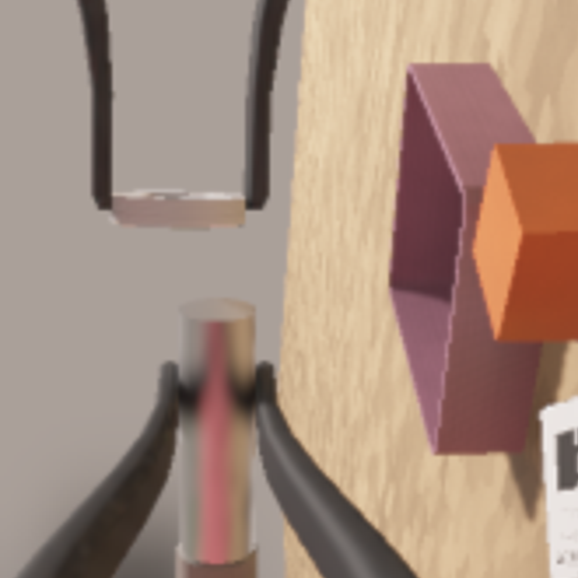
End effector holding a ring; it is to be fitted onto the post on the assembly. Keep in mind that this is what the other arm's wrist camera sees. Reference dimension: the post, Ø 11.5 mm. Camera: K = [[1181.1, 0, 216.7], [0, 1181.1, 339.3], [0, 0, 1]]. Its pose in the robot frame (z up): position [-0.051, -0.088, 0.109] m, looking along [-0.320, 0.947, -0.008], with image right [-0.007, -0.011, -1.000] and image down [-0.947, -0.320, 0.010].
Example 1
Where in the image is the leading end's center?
(177, 223)
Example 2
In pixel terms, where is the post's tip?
(217, 309)
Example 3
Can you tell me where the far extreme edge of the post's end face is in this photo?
(216, 298)
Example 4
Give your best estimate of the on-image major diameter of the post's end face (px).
78 px
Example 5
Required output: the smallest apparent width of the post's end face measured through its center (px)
23 px
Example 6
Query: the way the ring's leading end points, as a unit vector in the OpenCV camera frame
[-0.02, 0.98, 0.18]
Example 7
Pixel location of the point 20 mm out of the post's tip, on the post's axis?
(217, 173)
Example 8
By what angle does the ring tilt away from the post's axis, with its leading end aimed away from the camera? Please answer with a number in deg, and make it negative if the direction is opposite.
-8
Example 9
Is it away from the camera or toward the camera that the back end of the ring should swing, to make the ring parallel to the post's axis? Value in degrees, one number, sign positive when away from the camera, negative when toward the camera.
-8
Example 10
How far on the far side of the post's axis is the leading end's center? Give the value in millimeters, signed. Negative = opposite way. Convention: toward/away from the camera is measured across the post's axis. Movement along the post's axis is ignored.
21.6
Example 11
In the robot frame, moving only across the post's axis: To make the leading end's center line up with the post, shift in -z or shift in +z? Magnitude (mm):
-z, 6.1 mm
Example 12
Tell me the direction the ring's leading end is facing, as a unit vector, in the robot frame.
[-0.99, -0.15, 0.03]
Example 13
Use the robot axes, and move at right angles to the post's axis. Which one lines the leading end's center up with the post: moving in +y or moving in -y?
-y
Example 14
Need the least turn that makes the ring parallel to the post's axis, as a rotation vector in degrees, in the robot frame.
[0, -1, -8]
